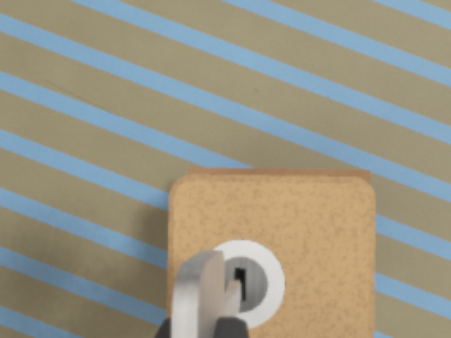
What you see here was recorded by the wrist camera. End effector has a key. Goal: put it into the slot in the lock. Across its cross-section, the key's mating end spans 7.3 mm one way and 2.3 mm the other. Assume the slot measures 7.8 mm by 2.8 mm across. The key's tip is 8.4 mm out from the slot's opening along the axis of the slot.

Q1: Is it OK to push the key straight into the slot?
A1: Yes. It's lined up and straight, so slide it straight in.
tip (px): (235, 291)
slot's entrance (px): (240, 284)
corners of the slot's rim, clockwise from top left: (234, 267), (246, 268), (245, 301), (233, 301)
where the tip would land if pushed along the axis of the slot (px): (240, 284)
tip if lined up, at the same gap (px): (235, 291)
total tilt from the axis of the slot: 0 degrees
